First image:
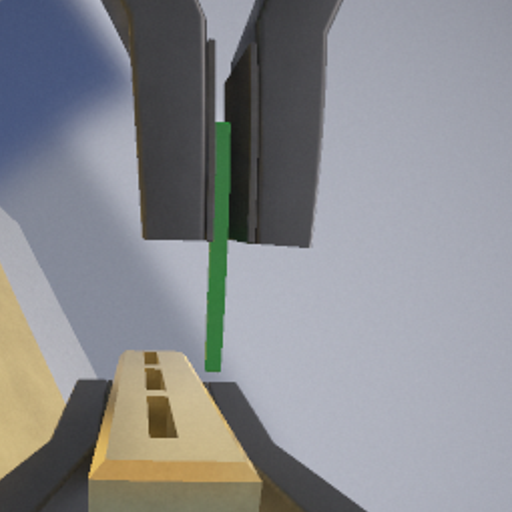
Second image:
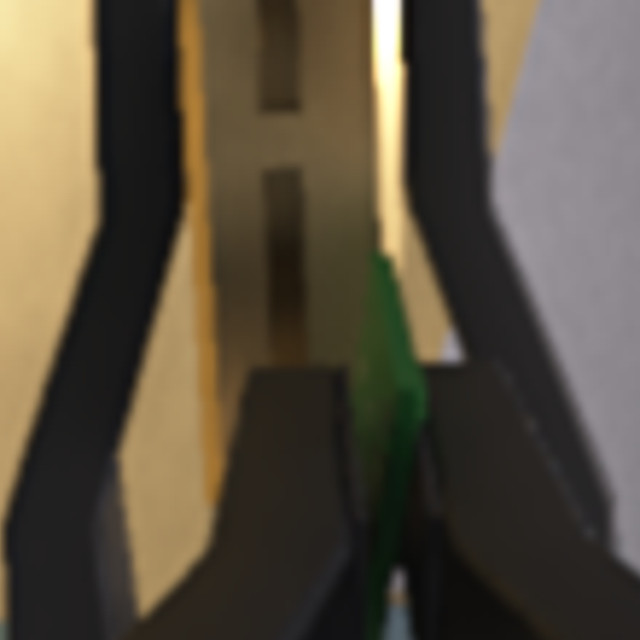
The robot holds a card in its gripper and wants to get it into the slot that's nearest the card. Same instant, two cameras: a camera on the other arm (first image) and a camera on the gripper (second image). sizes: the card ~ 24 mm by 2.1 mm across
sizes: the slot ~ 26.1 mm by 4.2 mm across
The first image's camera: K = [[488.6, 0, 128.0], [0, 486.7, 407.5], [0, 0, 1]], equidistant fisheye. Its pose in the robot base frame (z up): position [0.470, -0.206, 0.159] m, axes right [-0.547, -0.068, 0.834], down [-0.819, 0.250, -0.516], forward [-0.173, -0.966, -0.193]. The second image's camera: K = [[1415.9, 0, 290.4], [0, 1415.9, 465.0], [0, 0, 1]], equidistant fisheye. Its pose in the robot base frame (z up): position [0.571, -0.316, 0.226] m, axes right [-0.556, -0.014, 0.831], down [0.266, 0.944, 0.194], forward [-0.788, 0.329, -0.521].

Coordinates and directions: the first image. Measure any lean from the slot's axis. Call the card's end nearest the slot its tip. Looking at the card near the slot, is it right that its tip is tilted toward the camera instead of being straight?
No
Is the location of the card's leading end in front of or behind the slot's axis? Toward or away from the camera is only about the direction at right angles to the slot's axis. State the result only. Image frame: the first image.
In front
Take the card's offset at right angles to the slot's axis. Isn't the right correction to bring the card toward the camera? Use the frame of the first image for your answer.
No
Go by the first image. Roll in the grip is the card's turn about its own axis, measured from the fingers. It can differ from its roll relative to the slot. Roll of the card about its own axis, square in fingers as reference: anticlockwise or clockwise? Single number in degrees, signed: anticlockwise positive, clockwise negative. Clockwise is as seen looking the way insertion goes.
-8
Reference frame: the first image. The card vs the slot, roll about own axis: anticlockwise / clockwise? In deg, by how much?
8 degrees clockwise
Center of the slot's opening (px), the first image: (160, 413)
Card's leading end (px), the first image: (211, 349)
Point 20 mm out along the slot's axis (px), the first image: (163, 293)
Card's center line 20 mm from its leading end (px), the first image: (217, 218)
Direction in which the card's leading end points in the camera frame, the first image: [-0.01, 0.93, 0.37]
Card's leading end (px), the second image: (366, 370)
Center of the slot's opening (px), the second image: (287, 292)
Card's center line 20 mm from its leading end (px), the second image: (379, 462)
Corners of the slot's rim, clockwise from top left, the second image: (261, 167), (303, 166), (310, 413), (271, 414)
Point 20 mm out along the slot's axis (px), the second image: (288, 340)
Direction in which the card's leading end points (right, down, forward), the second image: [-0.01, -0.44, 0.90]
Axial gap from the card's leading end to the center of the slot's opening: 11.8 mm
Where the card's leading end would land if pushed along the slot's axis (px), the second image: (359, 340)
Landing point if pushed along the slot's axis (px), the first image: (207, 423)
